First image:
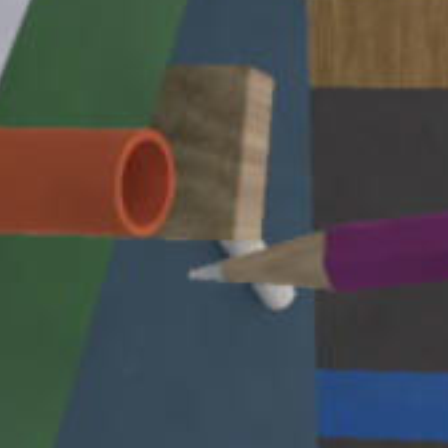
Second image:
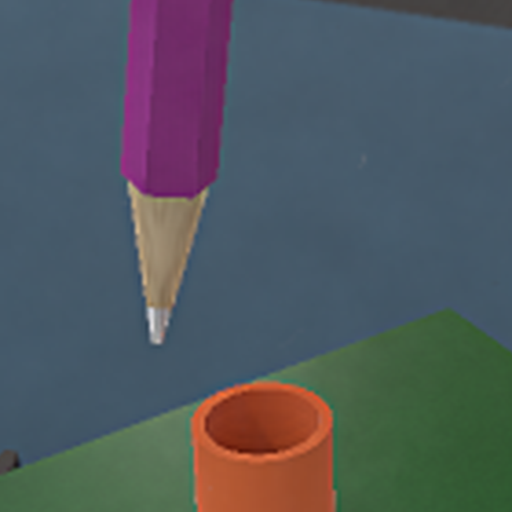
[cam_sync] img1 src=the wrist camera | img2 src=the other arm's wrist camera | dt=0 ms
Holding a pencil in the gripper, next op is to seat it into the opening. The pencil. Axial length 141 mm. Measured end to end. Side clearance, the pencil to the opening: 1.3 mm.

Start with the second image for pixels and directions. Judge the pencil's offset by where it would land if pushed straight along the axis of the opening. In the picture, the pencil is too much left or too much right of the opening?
Too much left

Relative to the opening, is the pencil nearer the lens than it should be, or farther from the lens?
Farther

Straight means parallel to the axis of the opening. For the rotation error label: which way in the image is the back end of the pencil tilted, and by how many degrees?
Right, 7°

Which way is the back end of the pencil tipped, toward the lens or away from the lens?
Toward the lens
